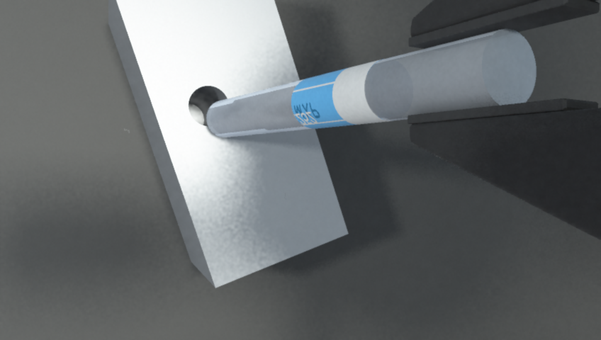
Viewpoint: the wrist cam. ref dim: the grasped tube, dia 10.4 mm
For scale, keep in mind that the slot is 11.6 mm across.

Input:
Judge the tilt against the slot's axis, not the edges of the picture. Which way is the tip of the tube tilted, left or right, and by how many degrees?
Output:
Left, 11 degrees

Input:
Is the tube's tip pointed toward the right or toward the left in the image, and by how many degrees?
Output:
Toward the left, 11°

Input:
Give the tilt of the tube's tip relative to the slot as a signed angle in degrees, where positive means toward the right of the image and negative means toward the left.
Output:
-11°

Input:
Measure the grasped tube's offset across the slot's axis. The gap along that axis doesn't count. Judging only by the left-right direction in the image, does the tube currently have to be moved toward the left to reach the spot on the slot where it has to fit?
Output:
Yes

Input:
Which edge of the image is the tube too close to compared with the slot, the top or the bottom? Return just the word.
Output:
bottom
